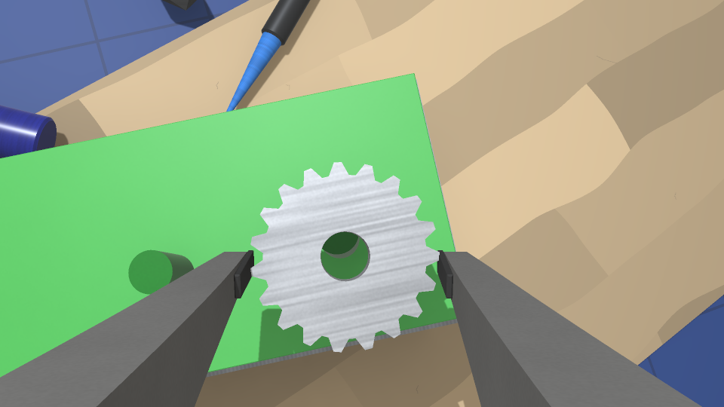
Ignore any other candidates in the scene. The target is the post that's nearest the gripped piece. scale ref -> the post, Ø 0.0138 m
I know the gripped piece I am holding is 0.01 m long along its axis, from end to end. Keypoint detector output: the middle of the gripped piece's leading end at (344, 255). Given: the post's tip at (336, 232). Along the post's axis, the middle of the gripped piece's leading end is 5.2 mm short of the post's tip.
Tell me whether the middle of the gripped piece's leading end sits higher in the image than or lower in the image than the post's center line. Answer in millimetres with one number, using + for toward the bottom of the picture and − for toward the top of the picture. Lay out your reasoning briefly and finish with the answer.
Leading end at (344, 255), post at (336, 232)
Gap along the axis ≈ 5.2 mm
Pushed straight on, it lands at (345, 256)
Its miss has a component of 23.9 px toward the bottom of the picture
Scale that way ≈ 3.19 px/mm
Offset = 23.9 / 3.19 = 7.5 mm
Final answer: 7.5
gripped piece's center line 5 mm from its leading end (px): (344, 255)
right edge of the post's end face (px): (358, 232)
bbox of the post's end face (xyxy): [315, 210, 358, 254]
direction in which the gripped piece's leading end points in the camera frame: [-0.05, 0.06, 1.00]
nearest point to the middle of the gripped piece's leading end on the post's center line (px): (336, 231)
